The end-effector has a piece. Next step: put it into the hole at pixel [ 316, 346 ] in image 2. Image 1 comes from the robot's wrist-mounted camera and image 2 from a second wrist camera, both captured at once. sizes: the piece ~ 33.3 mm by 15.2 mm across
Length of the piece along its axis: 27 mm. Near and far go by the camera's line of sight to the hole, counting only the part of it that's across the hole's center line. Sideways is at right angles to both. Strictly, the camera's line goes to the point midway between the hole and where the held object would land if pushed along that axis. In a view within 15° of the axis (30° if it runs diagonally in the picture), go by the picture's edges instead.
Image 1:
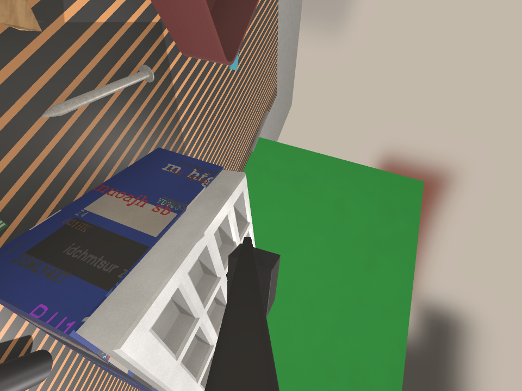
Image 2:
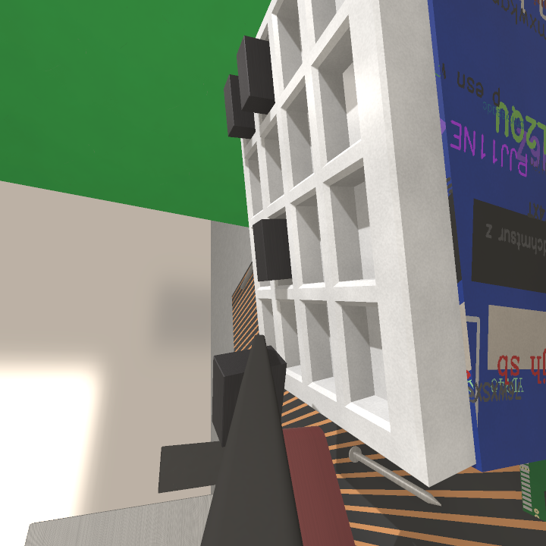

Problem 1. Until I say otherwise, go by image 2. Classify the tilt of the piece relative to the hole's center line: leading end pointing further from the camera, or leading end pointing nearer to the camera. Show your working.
Leading end at (276, 386)
20 mm back along its center line: (233, 397)
If it were straight, that would be at (232, 397)
The difference has a component of 0.6 px nearer to the camera
At about 0.53 px/mm, that's 0.6 / 0.53 = 1.1 mm
Its tail end leans asin(1.1 / 20) = 3° that way, so its leading end points further from the camera
Answer: further
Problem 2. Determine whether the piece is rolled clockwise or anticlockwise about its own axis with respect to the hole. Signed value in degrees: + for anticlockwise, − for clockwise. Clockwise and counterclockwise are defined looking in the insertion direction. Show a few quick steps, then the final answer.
Across its leading end, its midline runs from (273, 416) to (279, 353)
Matched to the hole, that would run from (279, 423) to (273, 349)
So it's rolled about 21° clockwise
Answer: -21
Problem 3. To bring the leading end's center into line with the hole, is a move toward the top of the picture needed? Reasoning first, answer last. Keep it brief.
Leading end at (276, 386), hole at (316, 346)
Gap along the axis ≈ 22.5 mm
Pushed straight in, it lands at (319, 375)
Its miss has a component of 29.2 px toward the bottom of the picture
Scale that way ≈ 2.19 px/mm
Offset = 29.2 / 2.19 = 13.3 mm
Answer: yes
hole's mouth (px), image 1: (207, 275)
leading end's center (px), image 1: (233, 272)
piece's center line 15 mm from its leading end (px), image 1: (255, 279)
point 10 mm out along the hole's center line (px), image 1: (219, 279)
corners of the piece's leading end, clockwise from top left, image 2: (271, 345), (287, 363), (280, 428), (266, 406)
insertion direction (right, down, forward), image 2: [0.91, -0.08, 0.40]
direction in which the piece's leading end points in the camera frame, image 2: [0.89, -0.06, 0.45]
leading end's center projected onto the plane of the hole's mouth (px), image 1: (202, 263)
